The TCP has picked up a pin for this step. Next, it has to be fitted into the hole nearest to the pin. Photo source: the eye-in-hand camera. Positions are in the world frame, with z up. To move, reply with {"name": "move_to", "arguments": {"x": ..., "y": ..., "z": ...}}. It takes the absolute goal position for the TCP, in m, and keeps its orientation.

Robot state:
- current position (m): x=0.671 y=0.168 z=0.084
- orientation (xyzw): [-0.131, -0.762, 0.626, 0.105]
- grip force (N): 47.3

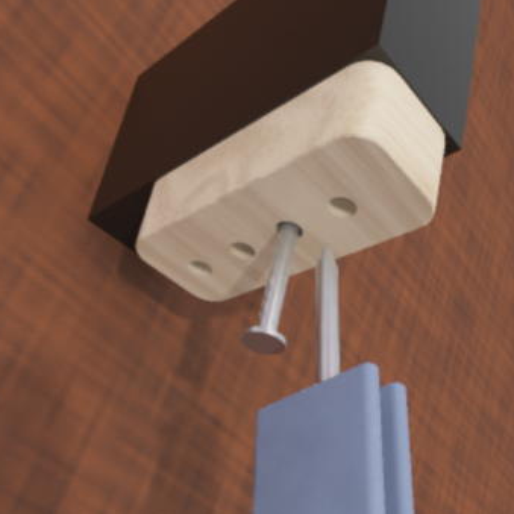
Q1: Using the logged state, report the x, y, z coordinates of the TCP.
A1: x=0.671 y=0.168 z=0.084
